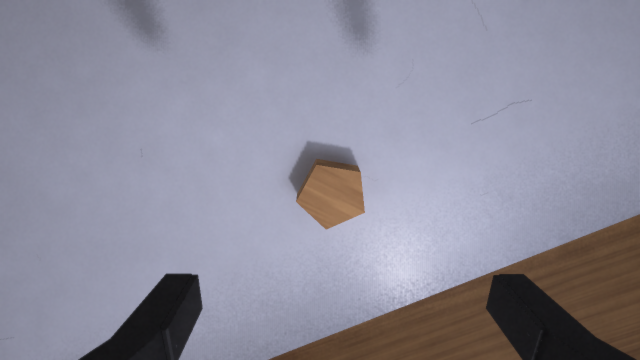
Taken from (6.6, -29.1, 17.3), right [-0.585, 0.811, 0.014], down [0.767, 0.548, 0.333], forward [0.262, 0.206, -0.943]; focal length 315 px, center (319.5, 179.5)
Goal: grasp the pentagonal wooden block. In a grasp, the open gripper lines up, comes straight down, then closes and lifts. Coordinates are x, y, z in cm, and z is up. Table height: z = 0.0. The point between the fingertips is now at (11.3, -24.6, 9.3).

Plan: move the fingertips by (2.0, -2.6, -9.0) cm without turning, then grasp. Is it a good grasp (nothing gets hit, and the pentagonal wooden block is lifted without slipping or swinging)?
No.

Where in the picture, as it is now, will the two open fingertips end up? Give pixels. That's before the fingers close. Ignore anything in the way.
(198, 189) and (352, 190)

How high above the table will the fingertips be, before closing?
0.3 cm
